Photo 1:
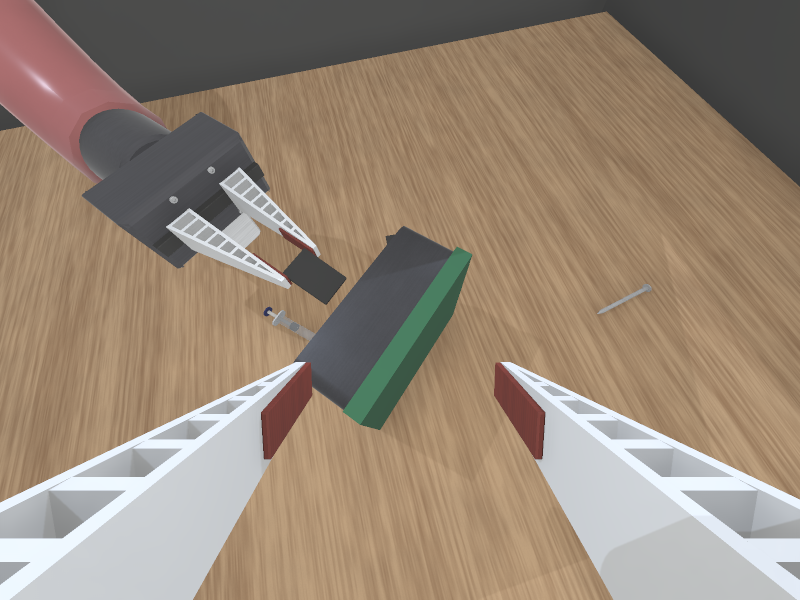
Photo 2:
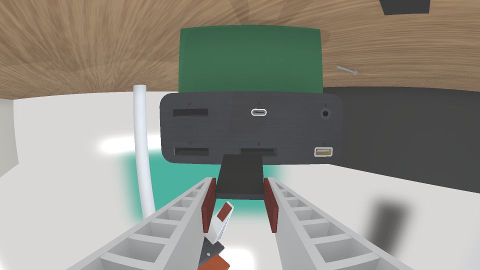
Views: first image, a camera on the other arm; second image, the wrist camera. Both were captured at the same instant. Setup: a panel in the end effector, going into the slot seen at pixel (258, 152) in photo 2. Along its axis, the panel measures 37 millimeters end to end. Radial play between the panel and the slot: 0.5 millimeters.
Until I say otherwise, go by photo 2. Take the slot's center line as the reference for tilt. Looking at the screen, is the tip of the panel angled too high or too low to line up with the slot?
Too high

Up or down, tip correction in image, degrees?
Down 18°

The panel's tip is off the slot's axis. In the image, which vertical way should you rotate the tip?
Down

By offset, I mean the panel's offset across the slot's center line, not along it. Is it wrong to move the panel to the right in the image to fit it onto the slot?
No
